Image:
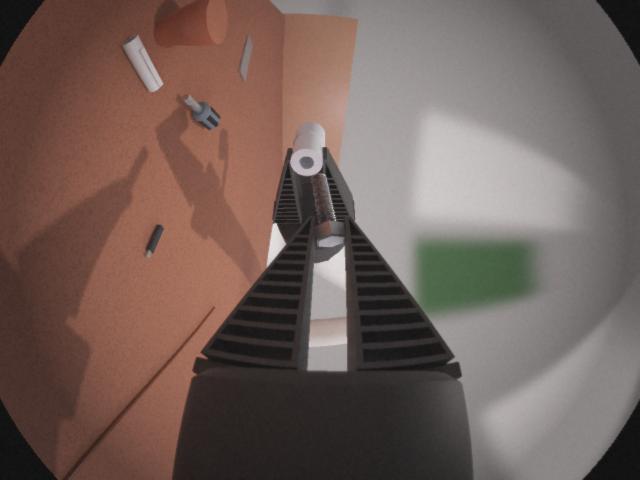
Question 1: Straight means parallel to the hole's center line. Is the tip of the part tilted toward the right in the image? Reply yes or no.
no
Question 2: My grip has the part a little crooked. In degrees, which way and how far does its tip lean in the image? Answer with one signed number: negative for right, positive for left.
12°
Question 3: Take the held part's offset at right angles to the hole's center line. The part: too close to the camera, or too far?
Too close
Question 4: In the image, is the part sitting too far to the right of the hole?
Yes
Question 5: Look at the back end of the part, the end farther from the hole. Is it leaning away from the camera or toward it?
Away
